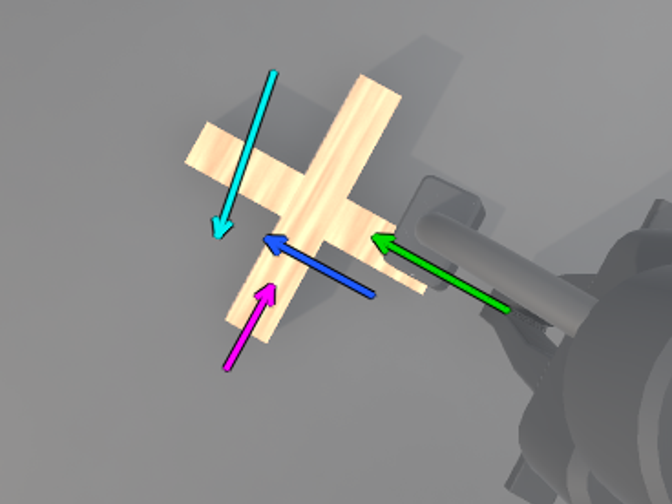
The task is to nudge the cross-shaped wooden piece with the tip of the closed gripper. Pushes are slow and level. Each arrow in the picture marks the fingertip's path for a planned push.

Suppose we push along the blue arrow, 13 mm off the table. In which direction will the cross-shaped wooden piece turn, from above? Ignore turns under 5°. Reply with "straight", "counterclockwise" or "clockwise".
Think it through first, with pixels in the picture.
The push goes from [372, 295] to [267, 239].
In the picture, it goes mostly left.
The center of mass is at [312, 207].
The push's line passes below the center of mass.
Pushing left, below the center of mass, turns it clockwise.
Answer: clockwise
